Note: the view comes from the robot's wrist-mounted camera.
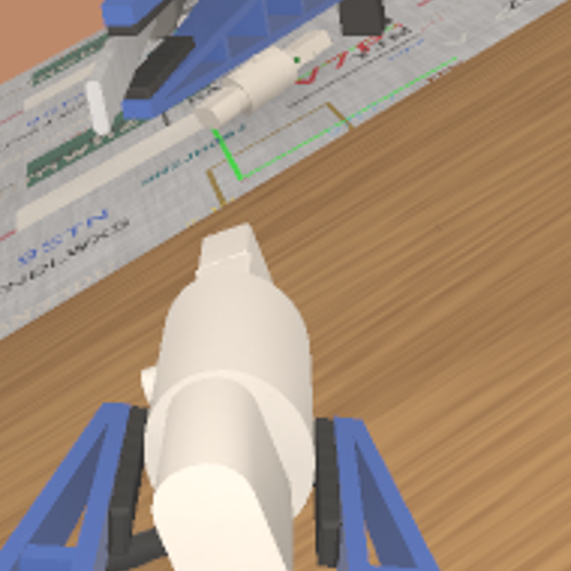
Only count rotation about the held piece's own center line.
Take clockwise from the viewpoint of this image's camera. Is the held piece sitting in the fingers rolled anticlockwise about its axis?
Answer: Yes
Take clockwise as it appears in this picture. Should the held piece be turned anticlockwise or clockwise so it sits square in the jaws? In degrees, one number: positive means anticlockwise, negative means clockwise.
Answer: -24
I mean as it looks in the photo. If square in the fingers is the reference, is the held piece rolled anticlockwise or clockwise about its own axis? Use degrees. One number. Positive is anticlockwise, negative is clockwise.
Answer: 24
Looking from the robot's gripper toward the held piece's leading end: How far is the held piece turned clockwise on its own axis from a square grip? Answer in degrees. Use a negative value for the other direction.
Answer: -24
